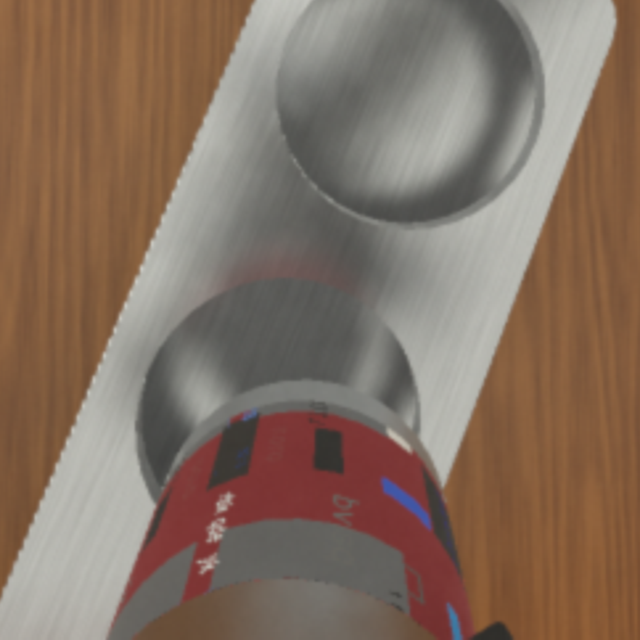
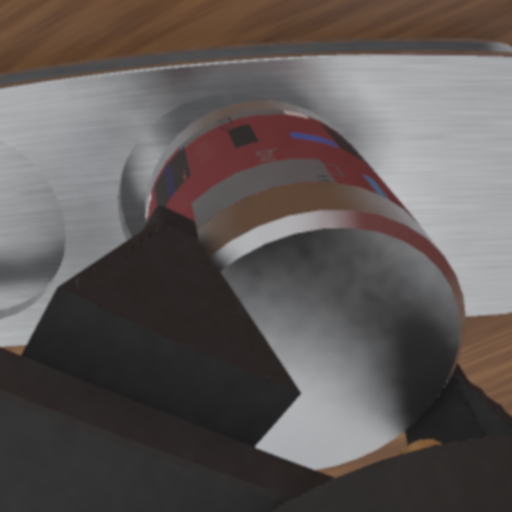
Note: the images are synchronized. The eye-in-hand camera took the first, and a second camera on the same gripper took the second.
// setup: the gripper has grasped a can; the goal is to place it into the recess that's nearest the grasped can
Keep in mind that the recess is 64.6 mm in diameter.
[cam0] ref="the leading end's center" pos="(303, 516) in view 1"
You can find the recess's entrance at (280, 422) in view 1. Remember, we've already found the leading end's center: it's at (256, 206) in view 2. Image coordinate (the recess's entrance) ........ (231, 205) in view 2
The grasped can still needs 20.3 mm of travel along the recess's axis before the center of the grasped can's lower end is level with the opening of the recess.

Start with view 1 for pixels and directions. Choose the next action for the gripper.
Tilt the can's back end 5° to the right and 3° toward the viewer, pivoting on its leading end. Move the can 4.2 mm to the left and 8.6 mm toward the viewer. Then push it straight in.
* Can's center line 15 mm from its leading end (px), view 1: (299, 575)
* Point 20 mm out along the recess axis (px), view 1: (281, 472)
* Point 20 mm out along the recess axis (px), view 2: (234, 234)
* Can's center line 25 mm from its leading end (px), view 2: (276, 253)
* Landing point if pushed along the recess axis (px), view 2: (250, 179)
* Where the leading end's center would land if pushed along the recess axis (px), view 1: (300, 460)
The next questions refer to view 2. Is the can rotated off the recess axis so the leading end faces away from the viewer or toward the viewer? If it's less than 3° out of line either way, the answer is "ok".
Toward
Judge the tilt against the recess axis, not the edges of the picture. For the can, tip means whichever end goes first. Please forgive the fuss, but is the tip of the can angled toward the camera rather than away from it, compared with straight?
Yes
